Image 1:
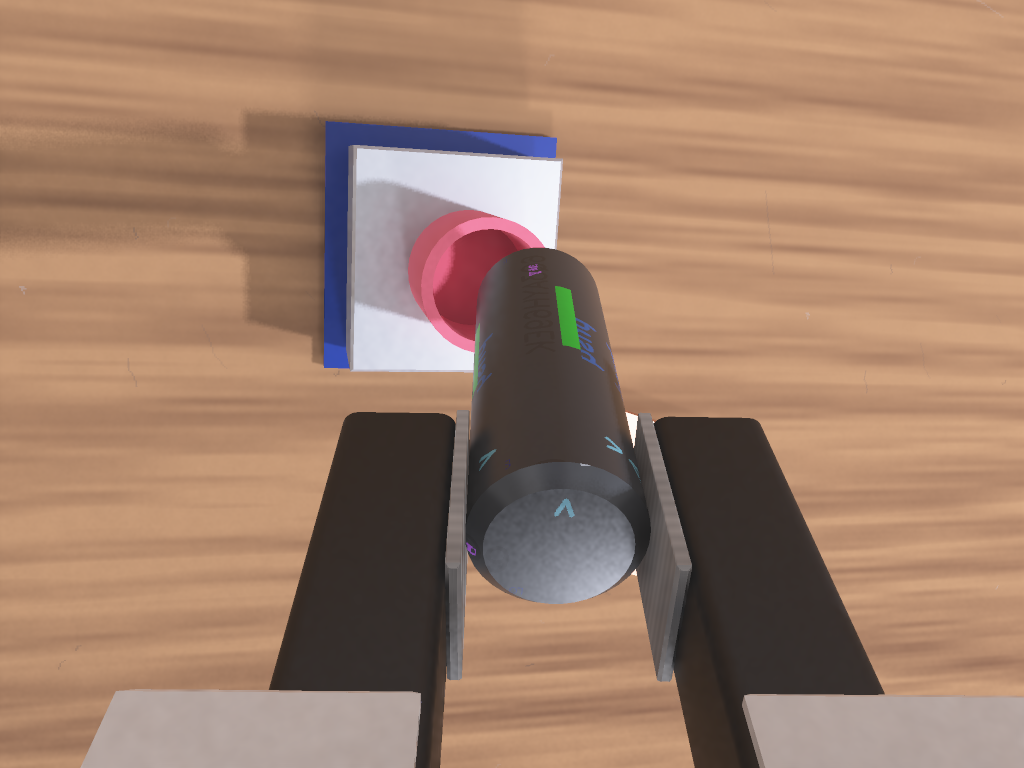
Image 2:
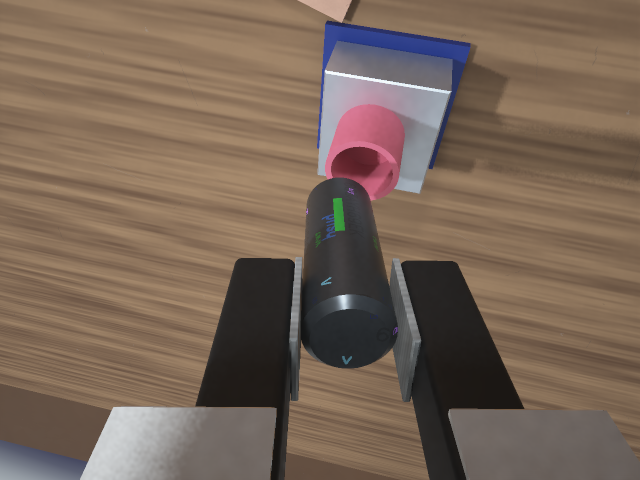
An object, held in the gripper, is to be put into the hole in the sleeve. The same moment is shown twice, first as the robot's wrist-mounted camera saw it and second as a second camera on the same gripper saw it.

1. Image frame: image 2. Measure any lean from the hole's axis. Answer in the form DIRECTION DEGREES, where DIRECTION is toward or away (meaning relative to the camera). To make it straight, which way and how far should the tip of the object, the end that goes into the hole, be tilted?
toward 18
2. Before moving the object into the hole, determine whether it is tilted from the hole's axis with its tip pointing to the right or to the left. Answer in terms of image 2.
Left
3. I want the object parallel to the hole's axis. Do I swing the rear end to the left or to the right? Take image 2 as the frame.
Left
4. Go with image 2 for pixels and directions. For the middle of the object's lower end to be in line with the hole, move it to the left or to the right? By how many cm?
Right, 0.48 cm
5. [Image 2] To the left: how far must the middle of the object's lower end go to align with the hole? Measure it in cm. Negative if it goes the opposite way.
-0.48
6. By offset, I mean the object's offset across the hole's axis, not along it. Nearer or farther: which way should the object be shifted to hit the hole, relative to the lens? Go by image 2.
Nearer
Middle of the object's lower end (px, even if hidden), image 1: (537,299)
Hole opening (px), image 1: (489,286)
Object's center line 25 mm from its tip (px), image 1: (544,374)
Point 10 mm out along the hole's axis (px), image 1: (500,294)
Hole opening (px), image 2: (361,172)
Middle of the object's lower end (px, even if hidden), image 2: (338,204)
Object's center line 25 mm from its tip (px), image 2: (341,245)
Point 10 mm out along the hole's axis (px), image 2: (357,191)
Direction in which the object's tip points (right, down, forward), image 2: [-0.01, -0.52, 0.85]
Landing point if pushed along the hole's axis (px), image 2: (347,171)
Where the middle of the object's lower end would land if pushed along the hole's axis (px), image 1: (514,285)
